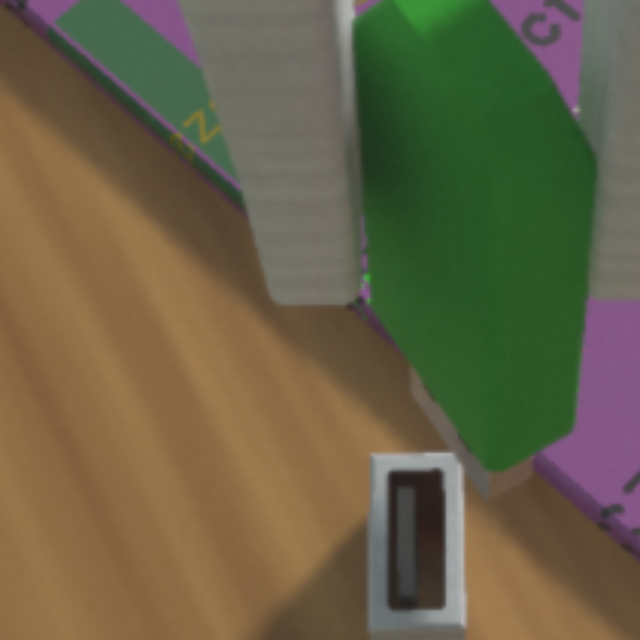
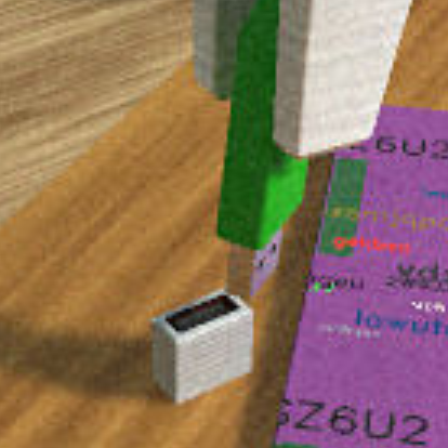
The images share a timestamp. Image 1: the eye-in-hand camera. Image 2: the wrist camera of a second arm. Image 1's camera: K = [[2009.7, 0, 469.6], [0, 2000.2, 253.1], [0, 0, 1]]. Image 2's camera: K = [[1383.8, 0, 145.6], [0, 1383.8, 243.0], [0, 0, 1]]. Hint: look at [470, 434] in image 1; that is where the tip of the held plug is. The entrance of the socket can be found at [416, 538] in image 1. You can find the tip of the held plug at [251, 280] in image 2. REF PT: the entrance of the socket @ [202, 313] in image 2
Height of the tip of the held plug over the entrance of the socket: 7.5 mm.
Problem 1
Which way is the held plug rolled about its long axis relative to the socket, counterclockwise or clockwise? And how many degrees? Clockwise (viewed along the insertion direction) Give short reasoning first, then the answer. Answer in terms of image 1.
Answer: Across its bottom, its midline runs from [447, 447] to [493, 421]
Matched to the socket, that would run from [443, 434] to [498, 433]
So it's rolled about 31° counterclockwise
Final answer: 31 degrees counterclockwise

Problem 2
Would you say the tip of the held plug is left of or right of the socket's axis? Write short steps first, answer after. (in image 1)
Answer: Bottom at [470, 434], socket at [416, 538]
Gap along the axis ≈ 7.5 mm
Pushed straight in, it lands at [471, 464]
Its miss has a component of 58.3 px right
Scale that way ≈ 11.78 px/mm
Offset = 58.3 / 11.78 = 4.9 mm
Final answer: right

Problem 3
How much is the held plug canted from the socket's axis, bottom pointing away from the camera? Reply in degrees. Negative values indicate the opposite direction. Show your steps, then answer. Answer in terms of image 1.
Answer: If it were straight, the held plug would be seen about 21° from end-on
It's seen about 27° from end-on
Its rear end leans 27 - 21 = 6° away from the camera, so its bottom points towards the camera
Final answer: -6

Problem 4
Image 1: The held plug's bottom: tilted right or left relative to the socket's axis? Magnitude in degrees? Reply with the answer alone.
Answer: 1 degree left

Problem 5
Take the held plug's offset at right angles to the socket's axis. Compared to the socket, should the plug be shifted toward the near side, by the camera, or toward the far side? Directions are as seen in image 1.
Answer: Toward the near side, 6.3 mm.

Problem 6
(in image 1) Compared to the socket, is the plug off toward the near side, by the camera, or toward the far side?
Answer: Toward the far side, 6.3 mm.

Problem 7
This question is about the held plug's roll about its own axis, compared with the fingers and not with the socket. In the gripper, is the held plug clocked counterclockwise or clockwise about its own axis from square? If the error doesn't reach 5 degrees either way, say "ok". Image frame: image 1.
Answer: counterclockwise
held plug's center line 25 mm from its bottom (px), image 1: [471, 278]
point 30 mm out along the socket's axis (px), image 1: [404, 409]
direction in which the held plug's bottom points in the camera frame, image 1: [0.00, 0.53, 0.85]
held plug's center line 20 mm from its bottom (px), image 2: [265, 177]
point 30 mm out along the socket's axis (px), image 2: [203, 165]
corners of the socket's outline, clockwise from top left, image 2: [163, 318], [224, 292], [240, 308], [179, 334]
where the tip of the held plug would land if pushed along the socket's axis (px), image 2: [249, 314]
